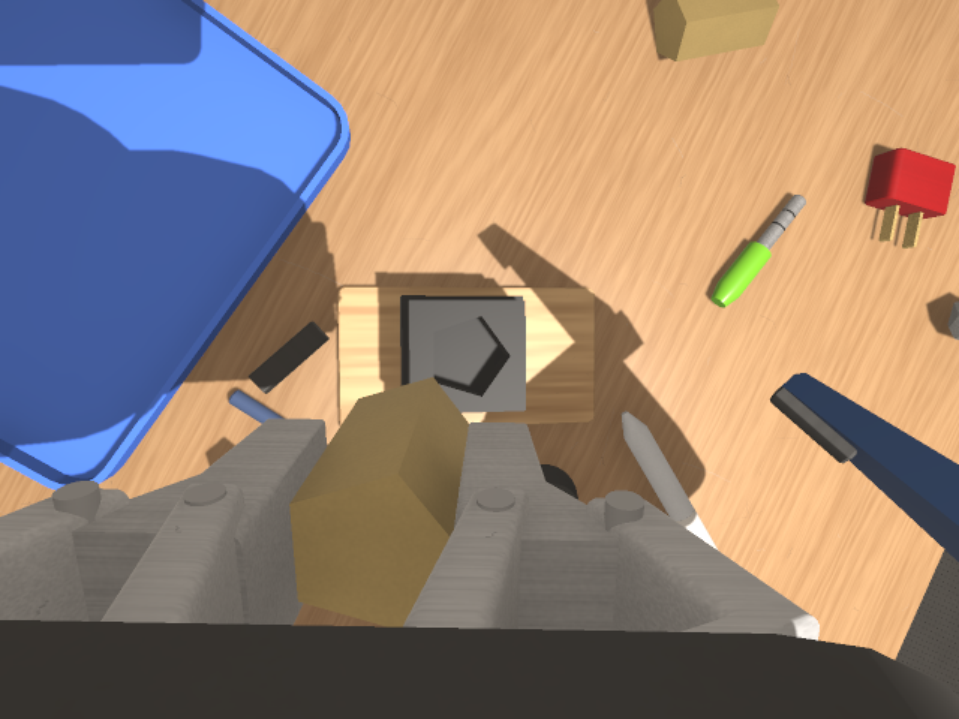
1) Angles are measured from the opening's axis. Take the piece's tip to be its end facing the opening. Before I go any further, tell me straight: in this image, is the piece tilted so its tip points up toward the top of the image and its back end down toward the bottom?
Yes
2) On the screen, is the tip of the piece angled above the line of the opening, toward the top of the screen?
Yes
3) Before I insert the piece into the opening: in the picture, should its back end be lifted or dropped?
Lifted
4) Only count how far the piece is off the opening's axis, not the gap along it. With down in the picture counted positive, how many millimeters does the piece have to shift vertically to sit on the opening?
-11.4 mm
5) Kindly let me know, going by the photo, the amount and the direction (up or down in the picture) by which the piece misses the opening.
Down, 11.4 mm
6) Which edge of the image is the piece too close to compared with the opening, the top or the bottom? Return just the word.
bottom
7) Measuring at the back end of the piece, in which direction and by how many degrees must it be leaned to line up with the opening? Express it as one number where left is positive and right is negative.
-11°
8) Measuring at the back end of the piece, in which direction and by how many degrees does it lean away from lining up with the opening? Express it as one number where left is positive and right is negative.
+11°
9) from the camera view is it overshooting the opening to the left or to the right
to the left
